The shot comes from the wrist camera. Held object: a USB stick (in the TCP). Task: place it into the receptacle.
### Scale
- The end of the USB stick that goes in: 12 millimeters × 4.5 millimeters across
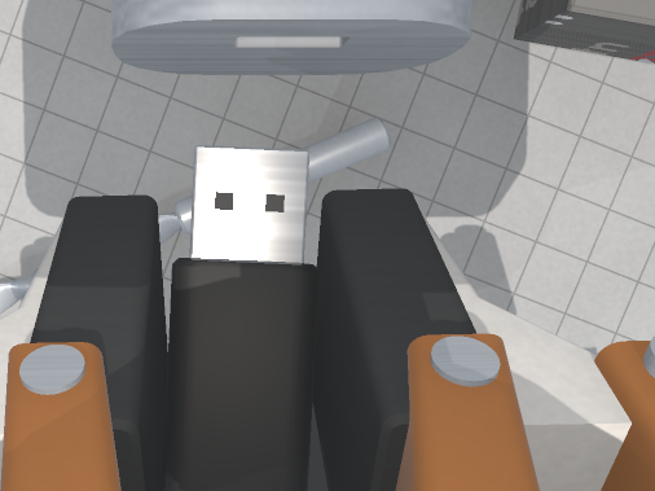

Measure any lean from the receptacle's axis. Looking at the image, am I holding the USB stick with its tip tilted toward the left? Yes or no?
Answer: No
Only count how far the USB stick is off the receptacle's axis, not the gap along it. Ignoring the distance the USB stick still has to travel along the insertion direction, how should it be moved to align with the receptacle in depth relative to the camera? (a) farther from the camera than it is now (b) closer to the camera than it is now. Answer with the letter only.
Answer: a
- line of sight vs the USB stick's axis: 83.8 degrees
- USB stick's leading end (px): (251, 149)
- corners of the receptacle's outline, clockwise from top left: (236, 37), (350, 37), (341, 47), (233, 47)
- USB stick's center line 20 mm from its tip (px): (241, 335)
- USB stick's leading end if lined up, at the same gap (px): (289, 152)
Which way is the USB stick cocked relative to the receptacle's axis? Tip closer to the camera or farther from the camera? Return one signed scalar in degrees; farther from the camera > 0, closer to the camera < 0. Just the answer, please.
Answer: 1.3
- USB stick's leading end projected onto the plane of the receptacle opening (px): (251, 33)
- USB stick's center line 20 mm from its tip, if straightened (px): (250, 335)
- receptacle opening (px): (290, 42)
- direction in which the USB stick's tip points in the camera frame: [0.05, -1.00, -0.05]
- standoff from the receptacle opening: 12.1 mm
